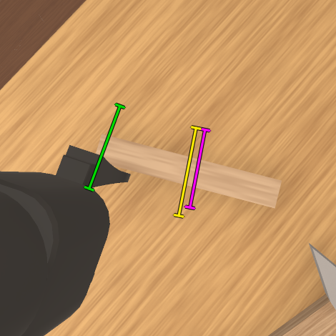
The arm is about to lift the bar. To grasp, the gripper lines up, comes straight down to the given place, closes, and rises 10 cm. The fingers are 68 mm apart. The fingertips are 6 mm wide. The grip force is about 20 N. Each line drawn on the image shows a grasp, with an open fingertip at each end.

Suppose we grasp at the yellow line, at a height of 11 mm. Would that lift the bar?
Yes.
